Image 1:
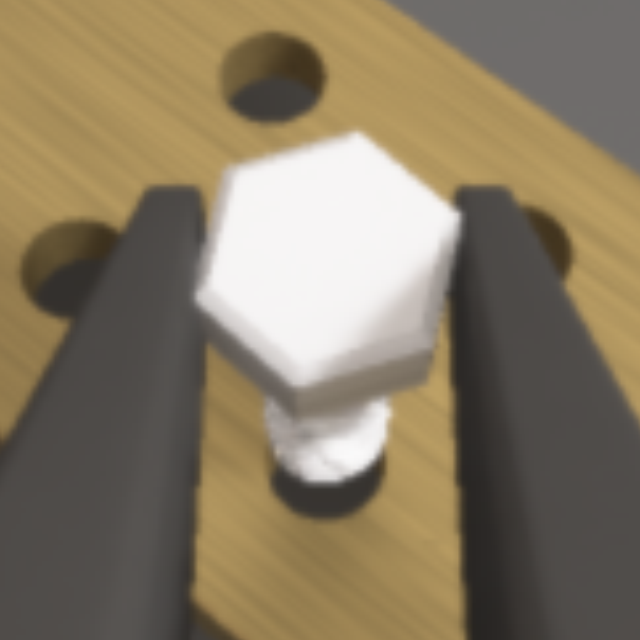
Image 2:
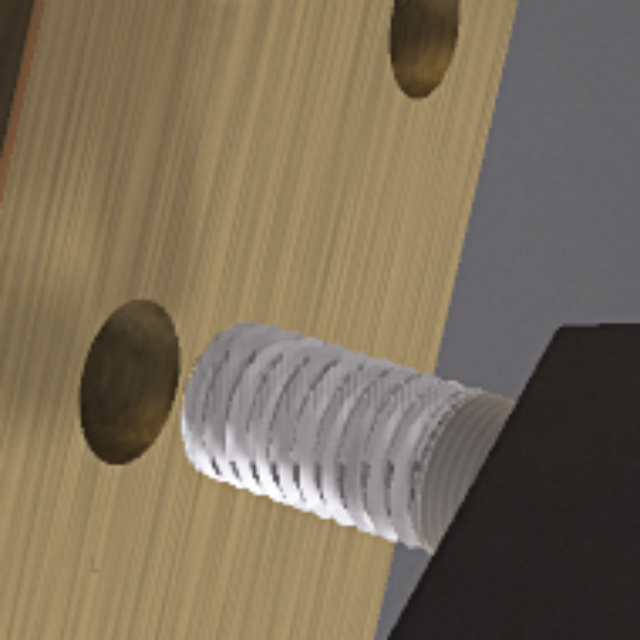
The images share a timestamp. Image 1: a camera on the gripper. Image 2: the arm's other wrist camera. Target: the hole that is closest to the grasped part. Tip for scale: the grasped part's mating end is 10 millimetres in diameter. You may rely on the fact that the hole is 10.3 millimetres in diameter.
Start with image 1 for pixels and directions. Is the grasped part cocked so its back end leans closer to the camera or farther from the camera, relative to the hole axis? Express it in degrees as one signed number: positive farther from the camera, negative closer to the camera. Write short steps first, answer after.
Tip at (325, 424)
30 mm back along its center line: (326, 290)
If it were straight, that would be at (325, 249)
The difference has a component of 39.9 px closer to the camera
At about 13.27 px/mm, that's 39.9 / 13.27 = 3.0 mm
Its back end leans asin(3.0 / 30) = 6° that way, so its tip points farther from the camera
Answer: -6
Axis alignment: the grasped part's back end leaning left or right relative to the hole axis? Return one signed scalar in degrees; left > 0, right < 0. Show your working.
Tip at (325, 424)
30 mm back along its center line: (326, 290)
If it were straight, that would be at (325, 249)
The difference has a component of 1.5 px right
At about 14.98 px/mm, that's 1.5 / 14.98 = 0.1 mm
Its back end leans asin(0.1 / 30) = 0° that way
Answer: 0
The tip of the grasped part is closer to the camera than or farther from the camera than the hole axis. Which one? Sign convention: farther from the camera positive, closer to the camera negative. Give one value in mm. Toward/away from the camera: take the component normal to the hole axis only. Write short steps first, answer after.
Image 1: tip at (325, 424), hole at (325, 463)
Image 2: tip at (229, 397), hole at (131, 382)
Let g be the gap along the axis, d the offset away from image 1's camera, and s the offset to the right in image 1
s ≈ 0.1 mm
In image 1 it looks 3.1 mm out along the axis: 0.37 g + 0.93 d = 3.1
In image 2 it looks 5.8 mm out along the axis: 0.84 g + 0.41 d + 0.37 s = 5.8
Solving: g = 6.5 mm, d = 0.7 mm
Answer: 0.7
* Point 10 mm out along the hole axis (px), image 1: (324, 416)
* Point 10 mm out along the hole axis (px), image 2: (273, 416)
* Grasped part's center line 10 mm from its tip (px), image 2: (366, 442)
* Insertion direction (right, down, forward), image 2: [-0.92, -0.23, 0.33]
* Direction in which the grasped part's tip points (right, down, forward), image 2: [-0.87, -0.29, 0.39]
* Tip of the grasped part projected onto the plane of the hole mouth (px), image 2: (138, 376)
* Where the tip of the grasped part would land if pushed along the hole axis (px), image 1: (325, 454)
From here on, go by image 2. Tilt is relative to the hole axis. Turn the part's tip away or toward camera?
toward
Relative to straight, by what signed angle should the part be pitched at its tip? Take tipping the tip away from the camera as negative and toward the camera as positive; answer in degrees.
+4°
